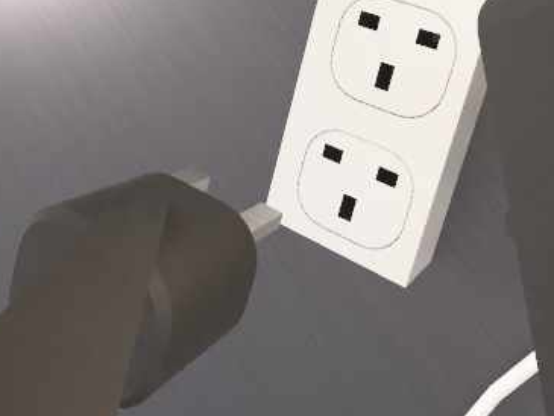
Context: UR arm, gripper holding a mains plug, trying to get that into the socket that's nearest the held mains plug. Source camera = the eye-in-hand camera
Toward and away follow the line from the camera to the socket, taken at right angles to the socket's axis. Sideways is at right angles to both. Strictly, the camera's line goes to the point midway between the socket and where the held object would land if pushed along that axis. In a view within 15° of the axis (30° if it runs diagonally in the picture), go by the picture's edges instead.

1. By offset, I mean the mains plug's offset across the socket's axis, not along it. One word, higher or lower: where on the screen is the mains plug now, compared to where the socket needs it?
higher

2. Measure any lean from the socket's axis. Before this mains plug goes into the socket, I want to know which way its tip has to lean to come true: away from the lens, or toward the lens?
Toward the lens

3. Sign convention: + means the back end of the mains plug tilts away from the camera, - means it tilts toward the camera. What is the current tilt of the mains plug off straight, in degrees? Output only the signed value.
-4

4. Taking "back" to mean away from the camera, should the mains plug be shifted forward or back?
back

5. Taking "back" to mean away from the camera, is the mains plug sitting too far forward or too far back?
too far forward

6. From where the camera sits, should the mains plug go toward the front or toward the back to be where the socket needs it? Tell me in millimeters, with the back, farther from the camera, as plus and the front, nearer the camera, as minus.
+5 mm
